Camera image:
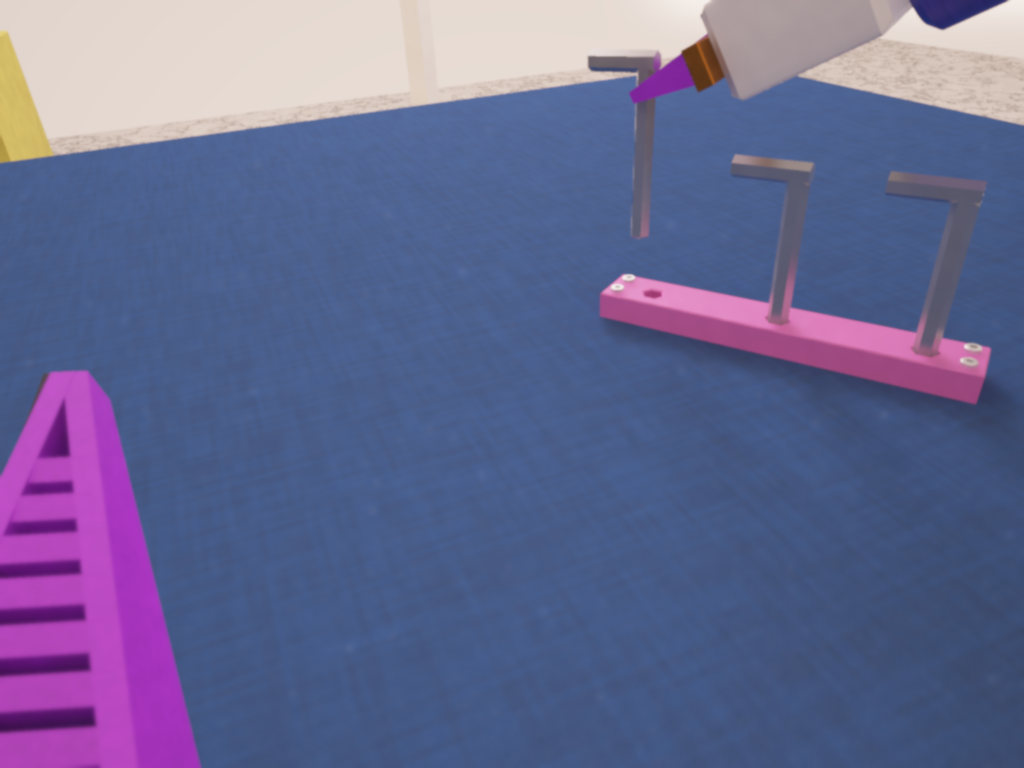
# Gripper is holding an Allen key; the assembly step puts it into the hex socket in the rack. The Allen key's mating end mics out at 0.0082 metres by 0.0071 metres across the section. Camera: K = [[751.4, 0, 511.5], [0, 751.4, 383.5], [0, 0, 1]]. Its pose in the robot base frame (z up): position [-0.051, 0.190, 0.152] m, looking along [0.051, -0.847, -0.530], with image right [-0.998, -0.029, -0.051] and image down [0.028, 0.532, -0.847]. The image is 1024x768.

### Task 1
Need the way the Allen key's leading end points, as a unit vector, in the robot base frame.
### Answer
[0.01, 0.07, -1.00]
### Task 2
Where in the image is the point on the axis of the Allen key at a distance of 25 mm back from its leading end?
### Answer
(642, 175)
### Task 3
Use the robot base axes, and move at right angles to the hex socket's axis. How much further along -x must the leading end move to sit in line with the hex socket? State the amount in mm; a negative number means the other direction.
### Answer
5.9
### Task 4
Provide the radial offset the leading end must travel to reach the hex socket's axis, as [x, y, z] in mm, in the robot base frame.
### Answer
[-5.9, 7.5, 0.0]
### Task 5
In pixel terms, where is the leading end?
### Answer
(639, 236)
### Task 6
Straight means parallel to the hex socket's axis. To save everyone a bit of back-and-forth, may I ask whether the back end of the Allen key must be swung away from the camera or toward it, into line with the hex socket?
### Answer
Toward
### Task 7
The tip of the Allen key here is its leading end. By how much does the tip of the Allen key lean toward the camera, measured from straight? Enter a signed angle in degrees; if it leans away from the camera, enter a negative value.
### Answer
4°
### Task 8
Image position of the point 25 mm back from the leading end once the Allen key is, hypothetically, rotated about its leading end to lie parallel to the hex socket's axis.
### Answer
(641, 176)
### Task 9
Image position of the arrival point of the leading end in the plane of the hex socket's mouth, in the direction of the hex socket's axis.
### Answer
(637, 286)
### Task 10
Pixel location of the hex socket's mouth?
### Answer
(653, 293)
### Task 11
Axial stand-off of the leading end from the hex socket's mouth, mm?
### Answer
23.2 mm
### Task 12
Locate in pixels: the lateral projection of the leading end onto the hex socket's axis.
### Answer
(656, 242)
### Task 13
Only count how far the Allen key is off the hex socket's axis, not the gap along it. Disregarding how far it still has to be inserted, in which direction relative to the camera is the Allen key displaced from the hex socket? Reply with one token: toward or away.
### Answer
away
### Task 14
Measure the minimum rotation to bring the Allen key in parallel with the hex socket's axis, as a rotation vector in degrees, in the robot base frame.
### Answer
[-4, 1, 0]
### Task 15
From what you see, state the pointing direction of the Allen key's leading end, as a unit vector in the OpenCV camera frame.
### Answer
[0.04, 0.88, 0.47]
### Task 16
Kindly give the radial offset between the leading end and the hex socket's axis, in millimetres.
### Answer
9.5
